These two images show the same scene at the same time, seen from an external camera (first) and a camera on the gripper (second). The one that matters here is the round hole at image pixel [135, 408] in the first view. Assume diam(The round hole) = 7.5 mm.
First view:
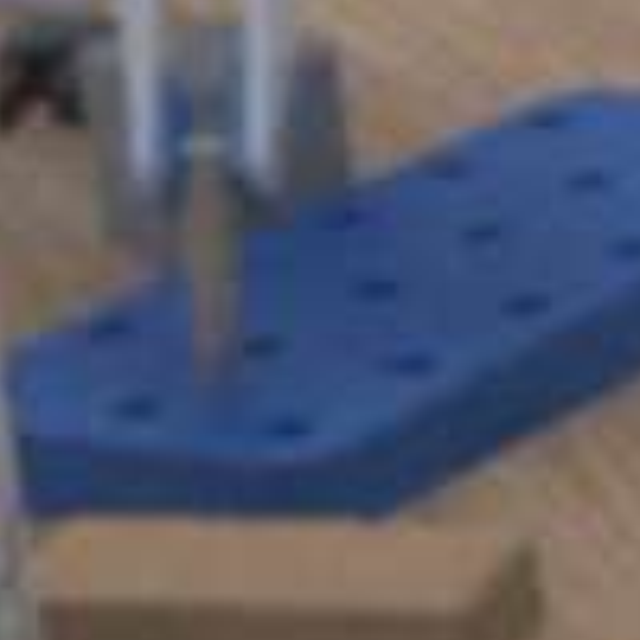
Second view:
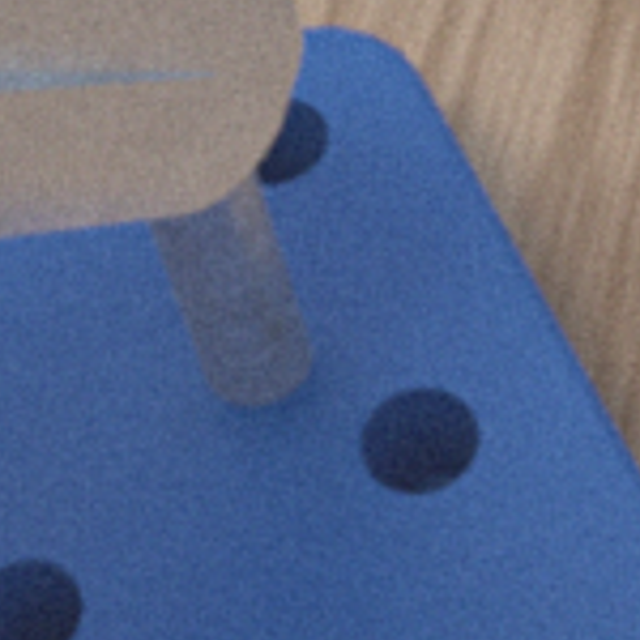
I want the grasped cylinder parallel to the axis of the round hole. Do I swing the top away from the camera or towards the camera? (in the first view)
away
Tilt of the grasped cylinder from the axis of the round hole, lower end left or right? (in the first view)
left
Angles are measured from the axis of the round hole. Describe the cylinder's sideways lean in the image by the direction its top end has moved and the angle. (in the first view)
Right, 3.5°
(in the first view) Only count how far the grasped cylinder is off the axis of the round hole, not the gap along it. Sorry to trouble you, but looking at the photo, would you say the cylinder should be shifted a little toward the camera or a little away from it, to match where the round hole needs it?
away
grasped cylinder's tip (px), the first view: (221, 389)
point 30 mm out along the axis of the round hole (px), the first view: (105, 194)
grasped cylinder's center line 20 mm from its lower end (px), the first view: (212, 251)
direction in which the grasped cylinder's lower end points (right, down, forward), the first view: [0.06, 0.92, 0.39]
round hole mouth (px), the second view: (419, 440)
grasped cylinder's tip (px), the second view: (258, 361)
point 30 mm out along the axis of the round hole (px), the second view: (327, 151)
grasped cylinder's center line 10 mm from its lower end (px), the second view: (223, 258)
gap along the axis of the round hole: 1.2 mm
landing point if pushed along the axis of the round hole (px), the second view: (262, 371)
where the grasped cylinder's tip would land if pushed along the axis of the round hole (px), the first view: (223, 398)
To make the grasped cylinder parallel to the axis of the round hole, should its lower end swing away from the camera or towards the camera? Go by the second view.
away
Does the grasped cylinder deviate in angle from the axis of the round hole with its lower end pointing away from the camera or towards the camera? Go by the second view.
towards
